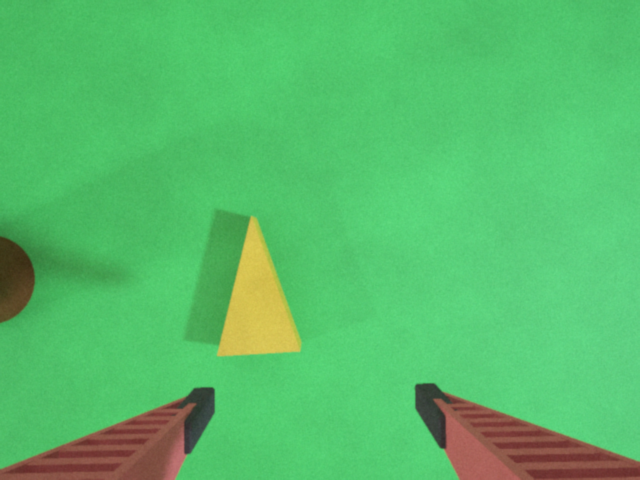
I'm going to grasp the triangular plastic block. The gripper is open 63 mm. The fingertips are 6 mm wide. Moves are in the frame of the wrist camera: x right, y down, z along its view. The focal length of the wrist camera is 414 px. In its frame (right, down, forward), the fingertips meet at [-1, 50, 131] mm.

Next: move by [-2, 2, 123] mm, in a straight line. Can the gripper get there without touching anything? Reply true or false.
false

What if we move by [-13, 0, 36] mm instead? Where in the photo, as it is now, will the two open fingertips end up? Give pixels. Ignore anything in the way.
[205, 365] and [361, 362]

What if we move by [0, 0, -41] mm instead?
[167, 473] and [457, 467]
